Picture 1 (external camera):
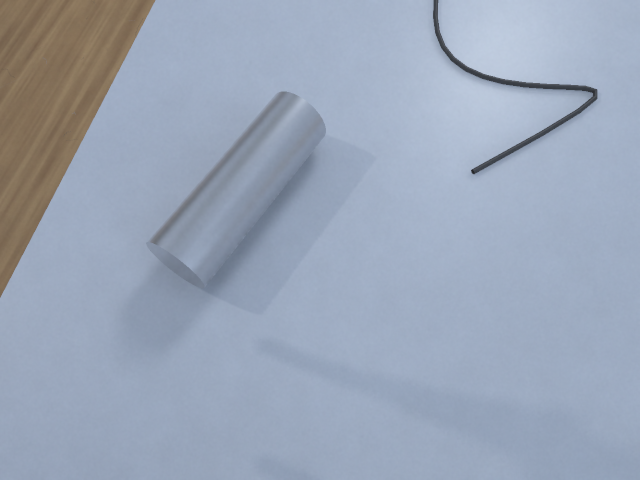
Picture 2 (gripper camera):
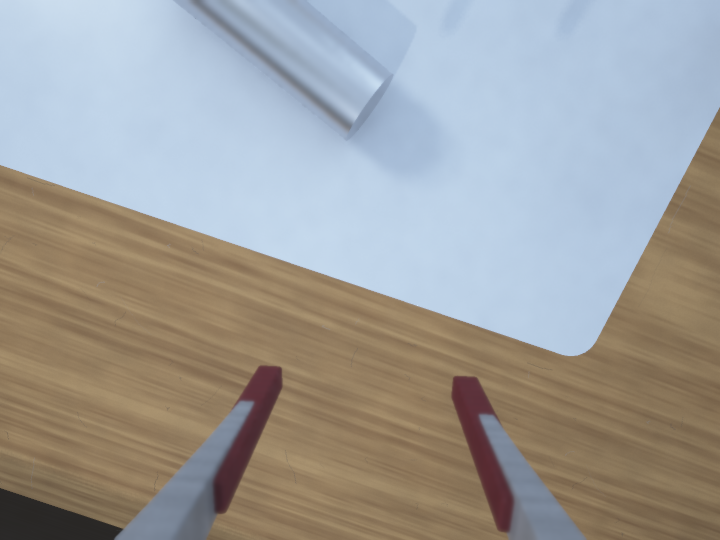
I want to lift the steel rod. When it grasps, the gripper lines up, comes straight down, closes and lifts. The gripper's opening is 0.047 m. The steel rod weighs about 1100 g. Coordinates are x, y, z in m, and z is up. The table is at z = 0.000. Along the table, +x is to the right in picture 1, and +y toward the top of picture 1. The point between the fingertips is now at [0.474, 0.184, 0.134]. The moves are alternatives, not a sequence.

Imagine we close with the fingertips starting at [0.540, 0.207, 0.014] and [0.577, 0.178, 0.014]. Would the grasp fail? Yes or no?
Yes

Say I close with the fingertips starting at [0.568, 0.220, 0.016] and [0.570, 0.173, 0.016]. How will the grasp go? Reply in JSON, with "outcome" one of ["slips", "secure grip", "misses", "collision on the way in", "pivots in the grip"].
{"outcome": "collision on the way in"}

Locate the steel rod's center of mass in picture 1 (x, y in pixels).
[241, 186]
